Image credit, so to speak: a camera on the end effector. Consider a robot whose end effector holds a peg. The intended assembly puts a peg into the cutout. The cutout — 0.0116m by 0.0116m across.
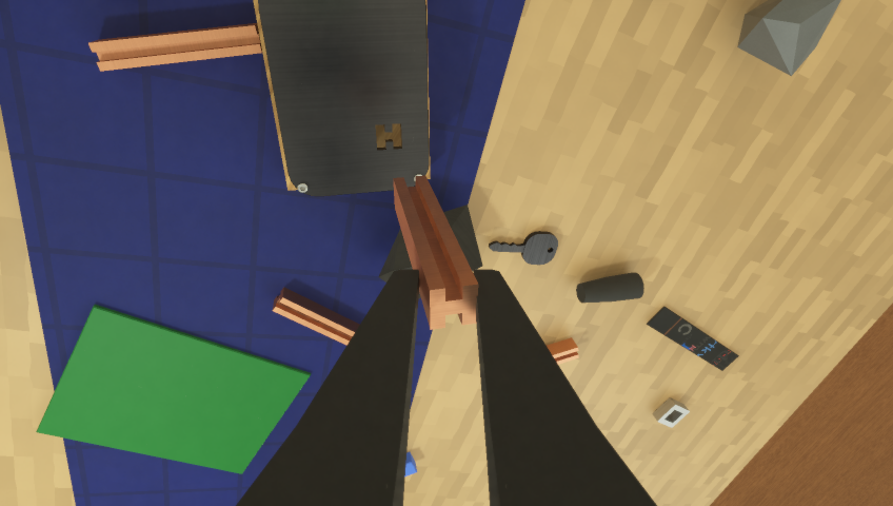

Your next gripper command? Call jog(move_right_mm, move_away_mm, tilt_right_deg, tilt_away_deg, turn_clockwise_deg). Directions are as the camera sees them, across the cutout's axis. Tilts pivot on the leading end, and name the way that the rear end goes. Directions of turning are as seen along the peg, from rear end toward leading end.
jog(0.0, 0.1, 0, 0, 0)

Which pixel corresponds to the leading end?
(410, 192)

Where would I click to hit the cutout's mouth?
(389, 137)

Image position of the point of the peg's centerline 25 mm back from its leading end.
(422, 225)

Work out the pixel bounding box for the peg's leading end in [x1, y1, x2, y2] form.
[393, 175, 426, 207]

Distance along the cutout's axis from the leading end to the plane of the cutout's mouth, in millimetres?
63.8 mm

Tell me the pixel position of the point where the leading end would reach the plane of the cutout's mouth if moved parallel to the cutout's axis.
(389, 136)

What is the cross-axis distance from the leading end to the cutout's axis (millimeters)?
0.1

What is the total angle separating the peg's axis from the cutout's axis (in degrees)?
0
